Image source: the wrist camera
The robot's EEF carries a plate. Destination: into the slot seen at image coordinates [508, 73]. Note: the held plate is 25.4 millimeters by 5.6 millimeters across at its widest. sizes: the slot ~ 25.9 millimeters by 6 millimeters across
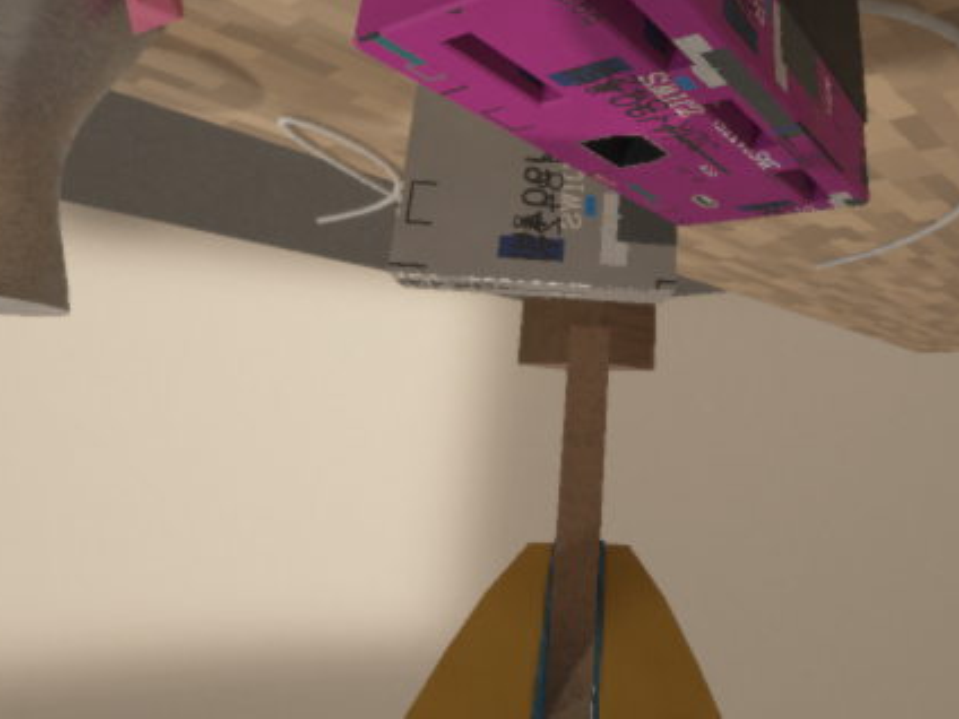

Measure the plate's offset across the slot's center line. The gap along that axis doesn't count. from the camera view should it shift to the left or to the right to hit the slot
to the left

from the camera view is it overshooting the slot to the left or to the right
to the right

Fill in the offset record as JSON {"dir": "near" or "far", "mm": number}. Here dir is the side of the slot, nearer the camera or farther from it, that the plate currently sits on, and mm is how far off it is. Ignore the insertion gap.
{"dir": "far", "mm": 2}

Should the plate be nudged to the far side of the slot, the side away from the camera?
No
